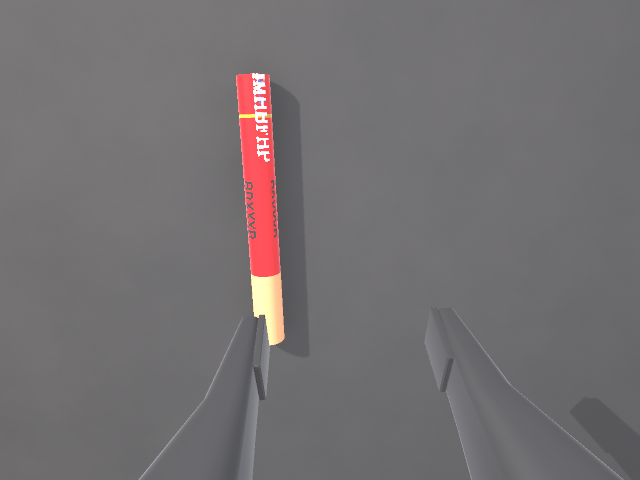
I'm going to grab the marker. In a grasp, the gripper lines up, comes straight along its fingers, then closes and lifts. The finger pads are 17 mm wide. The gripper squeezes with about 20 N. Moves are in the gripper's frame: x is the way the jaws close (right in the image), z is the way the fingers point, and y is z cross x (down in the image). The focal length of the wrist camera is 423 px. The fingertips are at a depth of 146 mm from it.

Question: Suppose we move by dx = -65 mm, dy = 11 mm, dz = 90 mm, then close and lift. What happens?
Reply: A finger hits the marker on the way in.

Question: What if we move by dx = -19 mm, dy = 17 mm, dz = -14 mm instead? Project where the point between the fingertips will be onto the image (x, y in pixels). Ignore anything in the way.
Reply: [296, 395]
